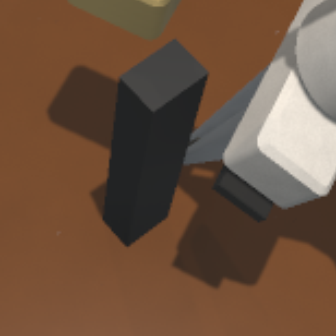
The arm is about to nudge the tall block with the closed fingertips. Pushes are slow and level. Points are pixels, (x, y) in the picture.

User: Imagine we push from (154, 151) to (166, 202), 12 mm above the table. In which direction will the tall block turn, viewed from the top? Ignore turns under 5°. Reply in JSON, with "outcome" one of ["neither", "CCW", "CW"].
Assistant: {"outcome": "CW"}
